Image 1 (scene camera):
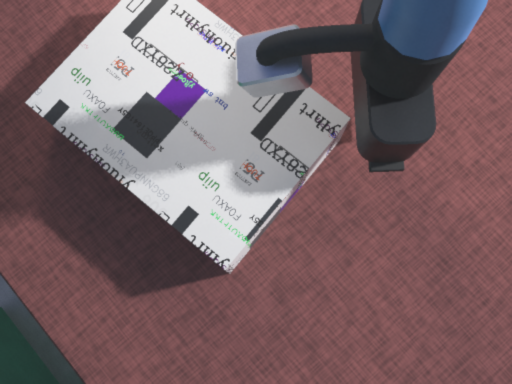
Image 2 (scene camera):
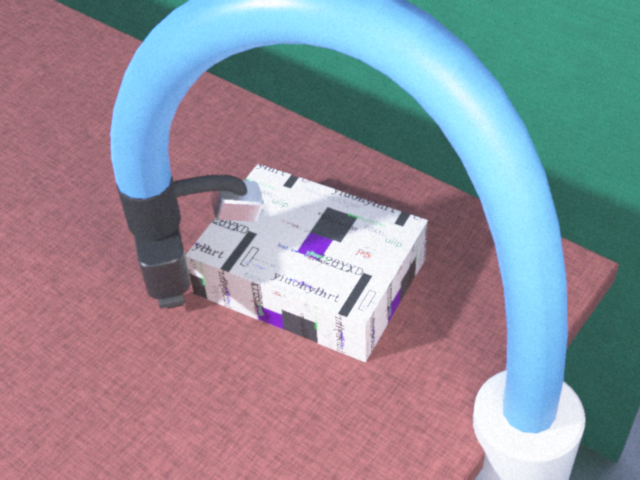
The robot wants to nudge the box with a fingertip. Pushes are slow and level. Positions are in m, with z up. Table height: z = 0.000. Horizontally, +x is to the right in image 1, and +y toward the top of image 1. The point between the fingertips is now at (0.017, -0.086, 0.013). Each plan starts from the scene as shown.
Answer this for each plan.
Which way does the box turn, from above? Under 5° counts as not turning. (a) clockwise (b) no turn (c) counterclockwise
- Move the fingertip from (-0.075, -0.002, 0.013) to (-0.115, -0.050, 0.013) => c
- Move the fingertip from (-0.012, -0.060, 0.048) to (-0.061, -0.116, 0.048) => a
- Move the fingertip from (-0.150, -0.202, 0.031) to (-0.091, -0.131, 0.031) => c
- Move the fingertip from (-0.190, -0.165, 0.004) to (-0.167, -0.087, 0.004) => a
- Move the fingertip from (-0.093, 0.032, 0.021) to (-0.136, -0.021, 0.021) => c
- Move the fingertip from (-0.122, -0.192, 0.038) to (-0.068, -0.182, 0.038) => c
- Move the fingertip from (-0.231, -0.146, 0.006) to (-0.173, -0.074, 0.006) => a
